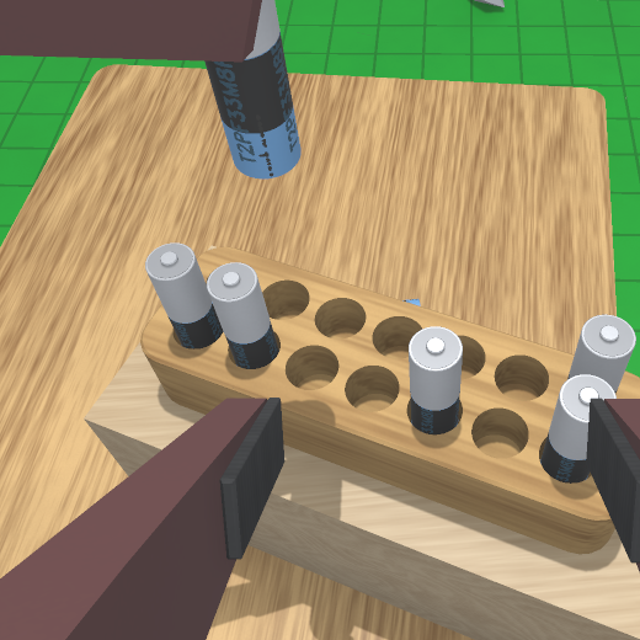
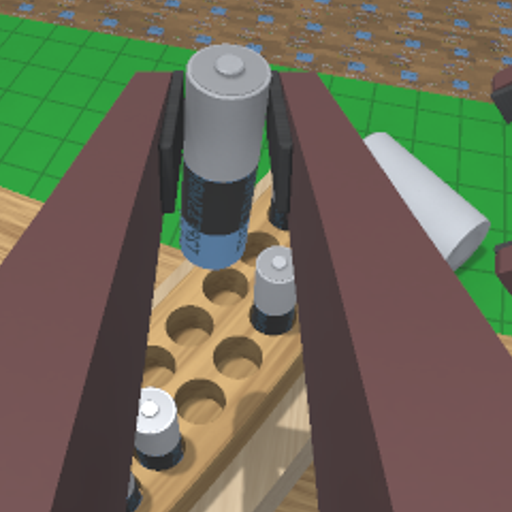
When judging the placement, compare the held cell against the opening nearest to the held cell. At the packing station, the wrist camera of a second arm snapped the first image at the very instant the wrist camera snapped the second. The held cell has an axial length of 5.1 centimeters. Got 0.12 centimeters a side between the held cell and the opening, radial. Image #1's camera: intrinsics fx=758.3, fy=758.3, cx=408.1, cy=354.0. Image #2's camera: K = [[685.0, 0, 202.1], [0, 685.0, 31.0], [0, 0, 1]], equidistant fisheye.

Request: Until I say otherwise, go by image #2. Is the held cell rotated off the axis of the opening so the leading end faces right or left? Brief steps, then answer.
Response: Leading end at (212, 243)
50 mm back along its center line: (229, 68)
If it were straight, that would be at (209, 68)
The difference has a component of 20.0 px right
At about 6.0 px/mm, that's 20.0 / 6.0 = 3.3 mm
Its upper end leans asin(3.3 / 50) = 4° that way, so its leading end points left
Answer: left
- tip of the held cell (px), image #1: (267, 154)
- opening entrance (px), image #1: (312, 367)
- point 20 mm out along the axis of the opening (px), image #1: (303, 329)
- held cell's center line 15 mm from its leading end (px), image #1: (254, 98)
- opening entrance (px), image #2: (199, 401)
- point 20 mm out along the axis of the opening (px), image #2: (198, 376)
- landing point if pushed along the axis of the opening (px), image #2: (215, 398)
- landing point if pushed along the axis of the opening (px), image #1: (318, 379)

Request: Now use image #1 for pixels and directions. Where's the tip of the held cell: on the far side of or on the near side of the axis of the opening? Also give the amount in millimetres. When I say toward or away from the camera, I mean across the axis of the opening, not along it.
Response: 4.9 mm to the near side
